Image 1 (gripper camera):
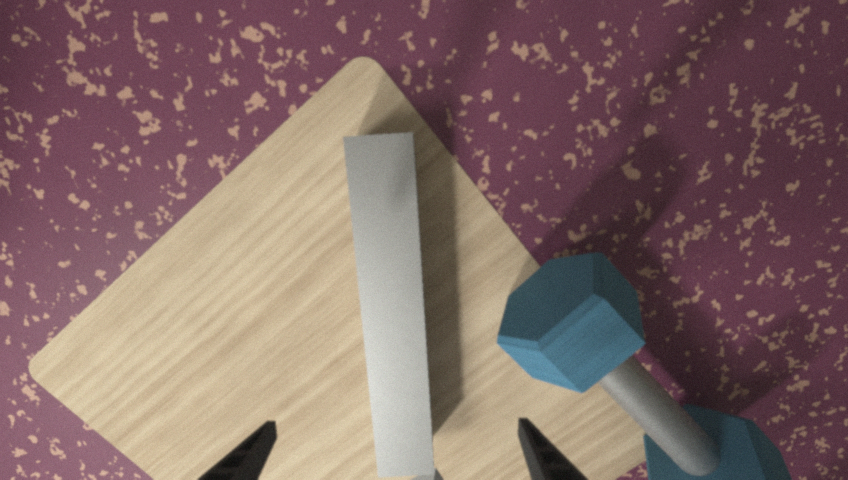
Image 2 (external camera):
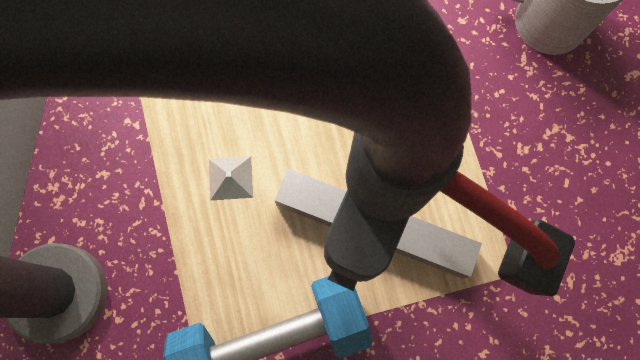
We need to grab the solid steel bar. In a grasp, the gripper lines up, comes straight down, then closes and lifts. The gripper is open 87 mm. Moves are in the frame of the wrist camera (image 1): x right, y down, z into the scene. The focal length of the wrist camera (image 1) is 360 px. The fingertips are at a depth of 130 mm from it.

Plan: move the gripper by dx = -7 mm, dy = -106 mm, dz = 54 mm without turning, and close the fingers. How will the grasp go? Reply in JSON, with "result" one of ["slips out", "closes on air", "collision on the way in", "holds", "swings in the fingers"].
{"result": "swings in the fingers"}
